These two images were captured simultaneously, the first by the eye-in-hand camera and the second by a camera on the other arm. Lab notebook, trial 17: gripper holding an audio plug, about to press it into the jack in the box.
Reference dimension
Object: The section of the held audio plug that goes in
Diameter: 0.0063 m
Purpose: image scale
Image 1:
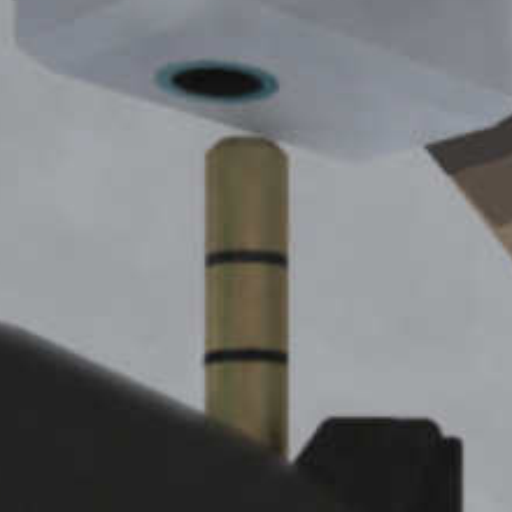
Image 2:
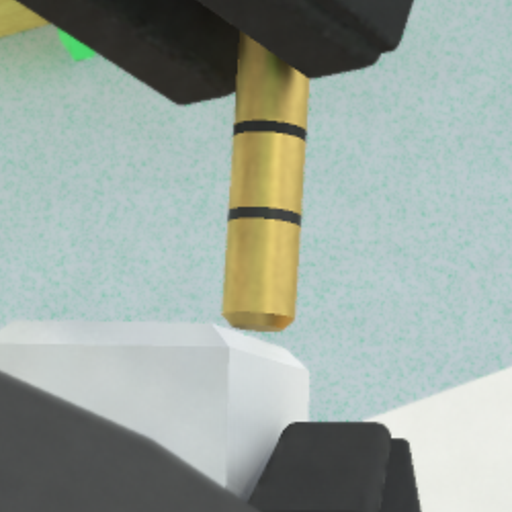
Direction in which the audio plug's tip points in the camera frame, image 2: [-0.05, 0.99, -0.09]

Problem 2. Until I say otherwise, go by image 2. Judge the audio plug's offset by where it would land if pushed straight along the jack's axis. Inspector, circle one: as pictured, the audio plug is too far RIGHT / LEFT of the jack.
Right
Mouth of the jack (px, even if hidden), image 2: (151, 330)
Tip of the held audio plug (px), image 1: (246, 143)
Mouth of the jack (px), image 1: (217, 82)
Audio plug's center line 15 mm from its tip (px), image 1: (246, 334)
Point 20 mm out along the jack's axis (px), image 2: (158, 87)
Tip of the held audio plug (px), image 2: (257, 328)
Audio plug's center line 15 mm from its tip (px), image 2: (268, 157)

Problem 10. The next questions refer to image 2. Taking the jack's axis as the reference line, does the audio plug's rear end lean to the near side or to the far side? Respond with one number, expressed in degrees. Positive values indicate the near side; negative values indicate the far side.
-3

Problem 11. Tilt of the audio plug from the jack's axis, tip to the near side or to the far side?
Near side
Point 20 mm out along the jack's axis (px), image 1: (208, 354)

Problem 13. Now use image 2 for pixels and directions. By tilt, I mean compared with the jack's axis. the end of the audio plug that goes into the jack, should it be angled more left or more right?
right

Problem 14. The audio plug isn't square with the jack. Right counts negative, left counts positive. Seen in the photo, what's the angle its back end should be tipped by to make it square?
2°
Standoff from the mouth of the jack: 1.0 mm
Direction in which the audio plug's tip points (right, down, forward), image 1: [-0.02, -0.99, 0.12]

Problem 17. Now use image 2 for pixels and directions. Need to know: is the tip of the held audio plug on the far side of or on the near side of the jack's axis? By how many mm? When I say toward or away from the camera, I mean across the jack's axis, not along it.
Far side, 6.7 mm
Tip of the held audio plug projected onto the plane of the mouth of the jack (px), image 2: (257, 339)
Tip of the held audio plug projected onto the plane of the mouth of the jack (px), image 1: (246, 130)
